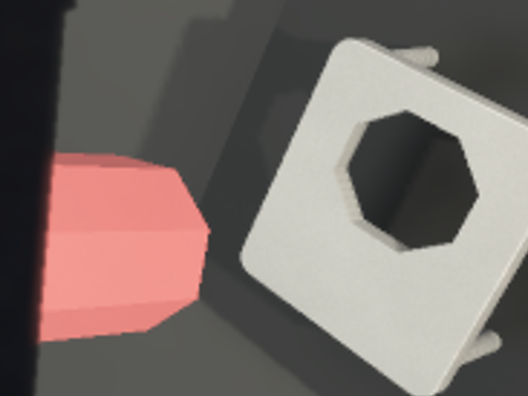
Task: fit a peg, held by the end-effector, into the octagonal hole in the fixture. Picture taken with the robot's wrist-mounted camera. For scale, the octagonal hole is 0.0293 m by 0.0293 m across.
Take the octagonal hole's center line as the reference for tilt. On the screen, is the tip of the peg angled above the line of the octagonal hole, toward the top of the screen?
No
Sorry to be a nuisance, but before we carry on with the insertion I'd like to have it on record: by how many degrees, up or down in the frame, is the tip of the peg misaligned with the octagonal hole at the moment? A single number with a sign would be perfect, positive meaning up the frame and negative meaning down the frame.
-7°
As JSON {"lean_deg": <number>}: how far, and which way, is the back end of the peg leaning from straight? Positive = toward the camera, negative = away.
{"lean_deg": 5}
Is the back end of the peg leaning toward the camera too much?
Yes
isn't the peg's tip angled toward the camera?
no
